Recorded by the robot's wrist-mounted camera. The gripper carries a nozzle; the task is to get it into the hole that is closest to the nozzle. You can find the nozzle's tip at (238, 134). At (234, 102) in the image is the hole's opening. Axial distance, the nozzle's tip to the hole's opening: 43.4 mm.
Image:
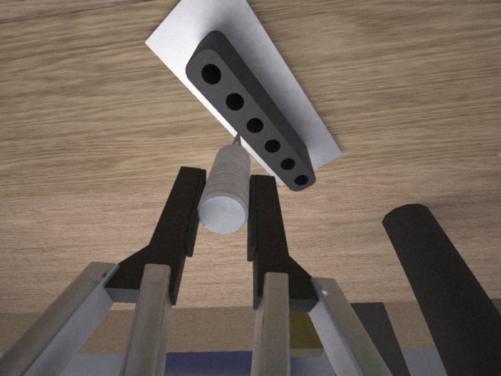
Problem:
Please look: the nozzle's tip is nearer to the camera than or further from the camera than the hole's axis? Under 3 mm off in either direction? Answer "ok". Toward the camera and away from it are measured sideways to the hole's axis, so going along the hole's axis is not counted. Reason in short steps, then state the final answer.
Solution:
Tip at (238, 134), hole at (234, 102)
Gap along the axis ≈ 43.4 mm
Pushed straight in, it lands at (240, 105)
Its miss has a component of 2.7 px further from the camera
Scale that way ≈ 1.19 px/mm
Offset = 2.7 / 1.19 = 2.3 mm
=> ok
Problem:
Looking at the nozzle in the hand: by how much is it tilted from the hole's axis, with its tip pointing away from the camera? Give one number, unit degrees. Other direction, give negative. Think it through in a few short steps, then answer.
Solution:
If it were straight, the nozzle would be seen about 32° from end-on
It's seen about 19° from end-on
Its back end leans 32 - 19 = 13° nearer to the camera, so its tip points further from the camera
=> 13
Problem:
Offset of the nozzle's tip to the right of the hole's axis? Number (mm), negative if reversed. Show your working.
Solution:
Tip at (238, 134), hole at (234, 102)
Gap along the axis ≈ 43.4 mm
Pushed straight in, it lands at (240, 105)
Its miss has a component of 5.9 px to the right
Scale that way ≈ 1.25 px/mm
Offset = 5.9 / 1.25 = 4.7 mm
=> 4.7
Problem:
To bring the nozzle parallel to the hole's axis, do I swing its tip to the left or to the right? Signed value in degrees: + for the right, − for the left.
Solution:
-3
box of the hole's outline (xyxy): [225, 92, 244, 110]
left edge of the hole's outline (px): (225, 100)
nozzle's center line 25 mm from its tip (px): (235, 147)
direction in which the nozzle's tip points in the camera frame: [0.02, -0.51, 0.86]
